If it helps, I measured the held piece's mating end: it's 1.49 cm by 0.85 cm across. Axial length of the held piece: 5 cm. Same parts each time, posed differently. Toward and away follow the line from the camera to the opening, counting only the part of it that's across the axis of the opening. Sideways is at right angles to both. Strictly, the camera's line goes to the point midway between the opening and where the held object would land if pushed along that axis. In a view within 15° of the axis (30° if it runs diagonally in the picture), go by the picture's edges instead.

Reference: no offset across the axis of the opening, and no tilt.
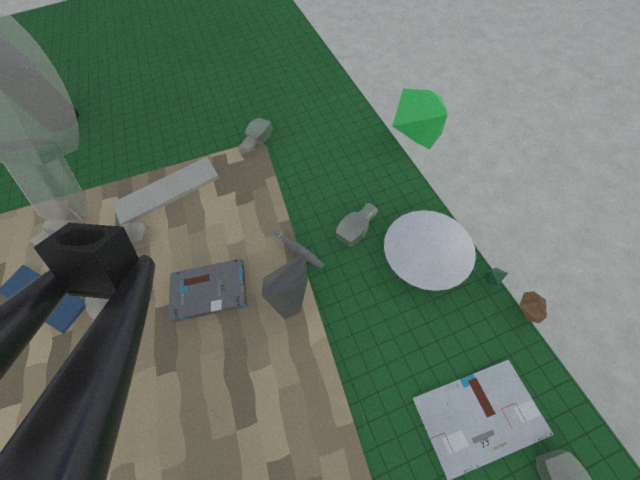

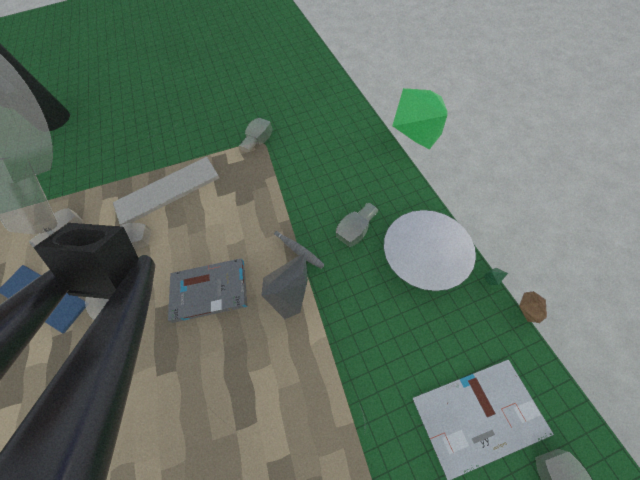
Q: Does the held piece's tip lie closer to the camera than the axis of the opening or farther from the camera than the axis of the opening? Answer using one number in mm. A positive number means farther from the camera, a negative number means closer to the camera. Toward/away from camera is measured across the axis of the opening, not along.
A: 13
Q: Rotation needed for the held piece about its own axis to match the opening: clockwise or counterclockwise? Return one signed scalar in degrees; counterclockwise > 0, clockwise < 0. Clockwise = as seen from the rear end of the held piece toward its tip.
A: 0
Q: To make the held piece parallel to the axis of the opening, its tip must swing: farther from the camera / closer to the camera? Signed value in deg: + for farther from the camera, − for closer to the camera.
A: 1
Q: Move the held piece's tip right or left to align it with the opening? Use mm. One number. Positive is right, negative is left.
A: 9
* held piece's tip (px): (33,226)
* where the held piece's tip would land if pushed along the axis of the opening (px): (37,232)

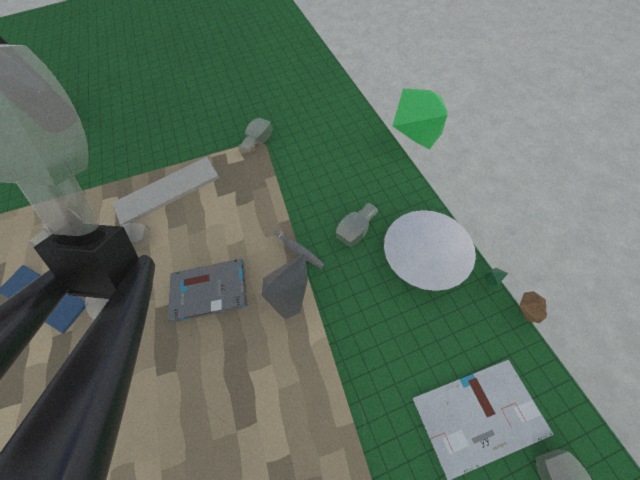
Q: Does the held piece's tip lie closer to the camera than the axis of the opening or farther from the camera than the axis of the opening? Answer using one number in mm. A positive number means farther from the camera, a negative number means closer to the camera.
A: 0
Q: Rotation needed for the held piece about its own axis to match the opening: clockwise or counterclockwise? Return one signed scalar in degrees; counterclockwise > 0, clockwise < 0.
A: 0
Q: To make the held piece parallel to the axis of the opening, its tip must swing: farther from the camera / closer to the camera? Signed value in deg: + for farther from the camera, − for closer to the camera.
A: 0
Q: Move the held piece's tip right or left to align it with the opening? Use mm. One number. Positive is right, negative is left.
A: 0
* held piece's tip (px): (75,227)
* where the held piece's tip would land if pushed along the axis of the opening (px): (80,235)

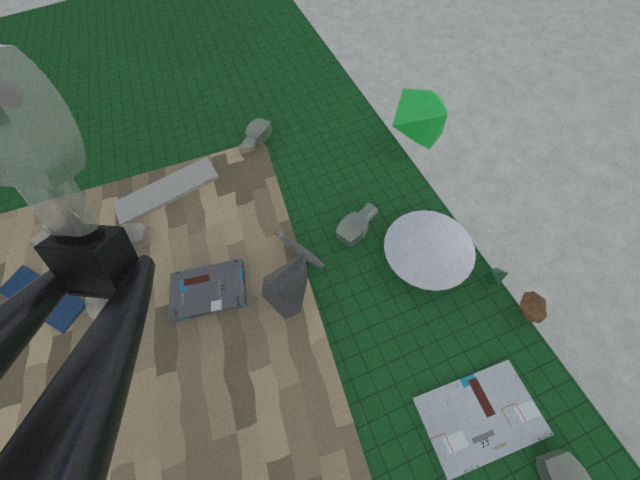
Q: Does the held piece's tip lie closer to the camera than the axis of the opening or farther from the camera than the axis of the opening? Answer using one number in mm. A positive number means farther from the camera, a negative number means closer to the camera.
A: 0
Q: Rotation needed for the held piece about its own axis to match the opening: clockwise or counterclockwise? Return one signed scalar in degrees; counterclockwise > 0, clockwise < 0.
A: -1
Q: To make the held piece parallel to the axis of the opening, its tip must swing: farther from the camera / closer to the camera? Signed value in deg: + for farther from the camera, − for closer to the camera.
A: -2
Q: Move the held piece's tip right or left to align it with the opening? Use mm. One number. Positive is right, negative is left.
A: 0
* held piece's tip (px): (75,228)
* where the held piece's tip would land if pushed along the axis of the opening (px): (80,235)

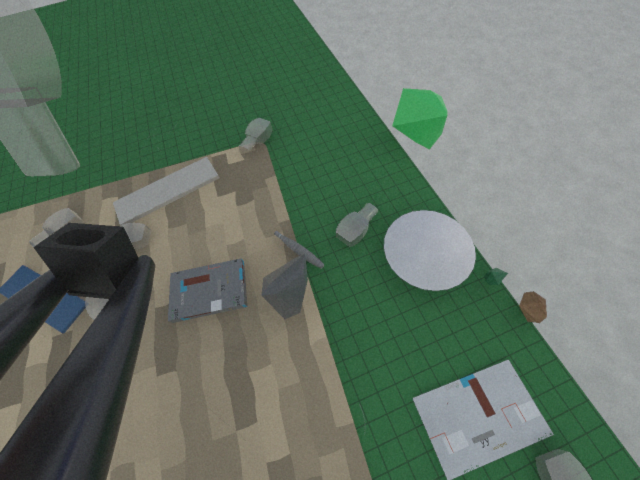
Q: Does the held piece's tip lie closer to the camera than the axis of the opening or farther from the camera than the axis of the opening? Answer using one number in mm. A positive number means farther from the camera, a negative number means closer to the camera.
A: 3
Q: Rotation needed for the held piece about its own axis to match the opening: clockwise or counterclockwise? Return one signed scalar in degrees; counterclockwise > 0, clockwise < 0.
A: -6
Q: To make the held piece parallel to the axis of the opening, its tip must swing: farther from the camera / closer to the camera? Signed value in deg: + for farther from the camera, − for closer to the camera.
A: 2
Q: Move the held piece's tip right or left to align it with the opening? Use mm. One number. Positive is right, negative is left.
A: -3
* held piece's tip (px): (53,170)
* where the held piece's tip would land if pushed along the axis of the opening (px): (87,229)

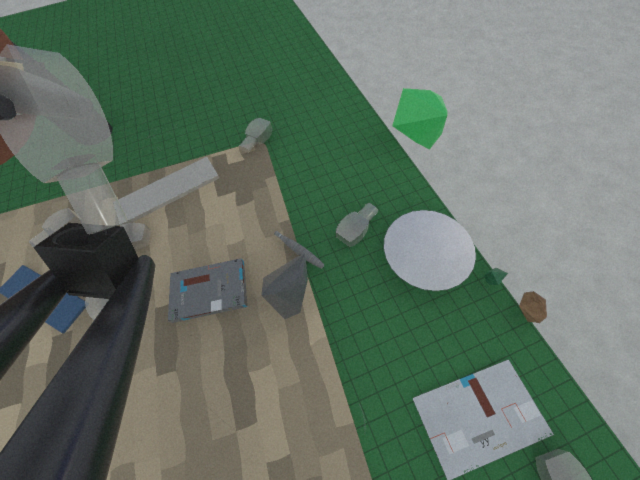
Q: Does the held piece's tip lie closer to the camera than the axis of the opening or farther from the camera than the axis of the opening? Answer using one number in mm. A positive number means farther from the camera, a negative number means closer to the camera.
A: -9
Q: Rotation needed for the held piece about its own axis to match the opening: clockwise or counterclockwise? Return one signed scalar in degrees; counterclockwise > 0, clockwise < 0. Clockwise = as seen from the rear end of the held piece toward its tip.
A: 14
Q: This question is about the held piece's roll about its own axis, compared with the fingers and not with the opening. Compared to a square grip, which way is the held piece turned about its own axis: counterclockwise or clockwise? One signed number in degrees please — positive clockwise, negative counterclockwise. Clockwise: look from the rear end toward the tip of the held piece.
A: -1
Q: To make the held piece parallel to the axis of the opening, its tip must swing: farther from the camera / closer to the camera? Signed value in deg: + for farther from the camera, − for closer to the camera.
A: 30
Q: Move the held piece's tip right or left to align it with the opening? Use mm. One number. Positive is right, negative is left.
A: -8
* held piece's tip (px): (108,228)
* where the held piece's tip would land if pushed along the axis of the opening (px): (113,238)

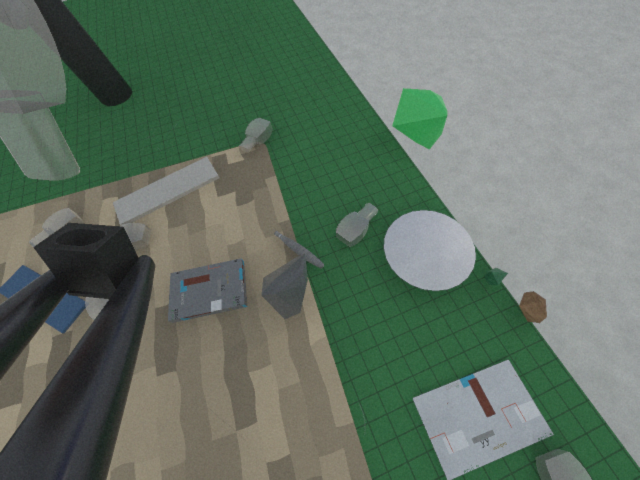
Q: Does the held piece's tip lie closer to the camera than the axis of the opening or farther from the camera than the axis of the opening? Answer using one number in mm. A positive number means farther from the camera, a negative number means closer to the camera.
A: 0
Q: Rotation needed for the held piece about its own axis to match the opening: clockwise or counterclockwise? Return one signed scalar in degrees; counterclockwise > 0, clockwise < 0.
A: 3
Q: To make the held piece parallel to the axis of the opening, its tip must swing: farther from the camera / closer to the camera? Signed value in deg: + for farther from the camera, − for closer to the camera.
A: 0
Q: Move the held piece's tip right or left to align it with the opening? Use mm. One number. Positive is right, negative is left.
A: -2
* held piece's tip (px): (54,173)
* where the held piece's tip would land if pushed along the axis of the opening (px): (88,232)

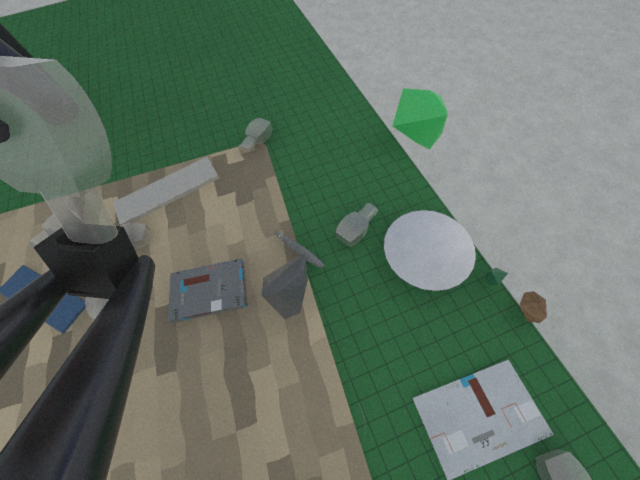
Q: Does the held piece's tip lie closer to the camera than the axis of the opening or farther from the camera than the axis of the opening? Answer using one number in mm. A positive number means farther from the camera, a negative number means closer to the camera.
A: -4
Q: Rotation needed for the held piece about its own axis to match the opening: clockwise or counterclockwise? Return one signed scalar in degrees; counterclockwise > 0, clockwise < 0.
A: 0
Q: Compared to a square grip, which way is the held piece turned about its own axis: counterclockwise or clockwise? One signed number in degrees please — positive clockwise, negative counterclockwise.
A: 0
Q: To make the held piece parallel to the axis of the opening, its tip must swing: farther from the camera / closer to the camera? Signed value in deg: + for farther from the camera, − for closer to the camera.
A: -2
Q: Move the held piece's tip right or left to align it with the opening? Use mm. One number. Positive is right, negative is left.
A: -3
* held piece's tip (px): (94,235)
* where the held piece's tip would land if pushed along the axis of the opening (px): (95,237)
